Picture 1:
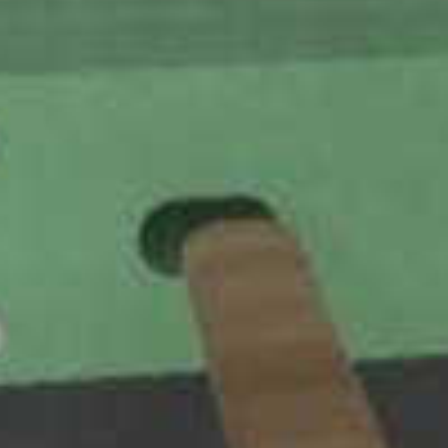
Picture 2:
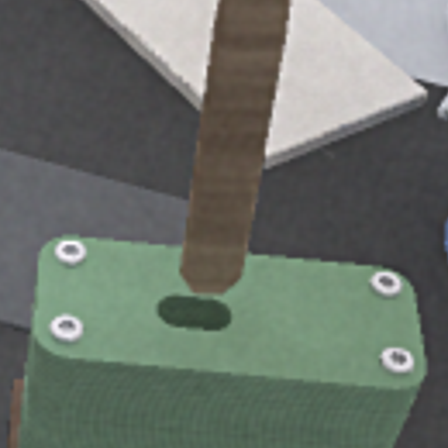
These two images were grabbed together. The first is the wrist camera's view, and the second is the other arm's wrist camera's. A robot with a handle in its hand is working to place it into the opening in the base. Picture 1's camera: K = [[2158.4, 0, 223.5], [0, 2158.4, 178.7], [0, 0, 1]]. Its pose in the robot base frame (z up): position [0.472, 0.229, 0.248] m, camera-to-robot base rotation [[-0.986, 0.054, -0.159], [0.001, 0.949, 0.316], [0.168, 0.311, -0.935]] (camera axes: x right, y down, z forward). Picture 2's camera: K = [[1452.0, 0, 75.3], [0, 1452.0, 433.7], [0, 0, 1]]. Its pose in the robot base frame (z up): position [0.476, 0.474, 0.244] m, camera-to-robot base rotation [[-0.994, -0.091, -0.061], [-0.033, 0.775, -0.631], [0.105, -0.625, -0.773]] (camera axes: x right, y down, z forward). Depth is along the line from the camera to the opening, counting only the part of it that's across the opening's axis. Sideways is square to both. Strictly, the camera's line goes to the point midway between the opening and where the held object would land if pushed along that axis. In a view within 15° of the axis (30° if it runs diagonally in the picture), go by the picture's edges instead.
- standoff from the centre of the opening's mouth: 4.7 mm
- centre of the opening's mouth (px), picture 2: (194, 312)
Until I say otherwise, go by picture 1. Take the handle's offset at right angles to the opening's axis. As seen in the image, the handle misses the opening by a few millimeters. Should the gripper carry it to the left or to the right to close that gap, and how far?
To the left, 2.1 mm
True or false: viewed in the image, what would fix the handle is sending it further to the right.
False
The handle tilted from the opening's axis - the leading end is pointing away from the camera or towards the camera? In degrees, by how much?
2° away
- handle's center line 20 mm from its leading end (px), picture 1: (263, 320)
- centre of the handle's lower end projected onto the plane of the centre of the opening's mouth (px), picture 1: (227, 220)
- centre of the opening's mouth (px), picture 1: (209, 237)
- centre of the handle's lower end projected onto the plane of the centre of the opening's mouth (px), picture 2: (203, 307)
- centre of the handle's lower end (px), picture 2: (208, 288)
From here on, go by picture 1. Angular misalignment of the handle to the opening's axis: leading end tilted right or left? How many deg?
3° right
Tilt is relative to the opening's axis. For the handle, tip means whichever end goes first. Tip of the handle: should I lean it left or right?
Left.
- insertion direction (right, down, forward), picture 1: [-0.17, -0.31, 0.94]
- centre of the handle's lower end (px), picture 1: (236, 237)
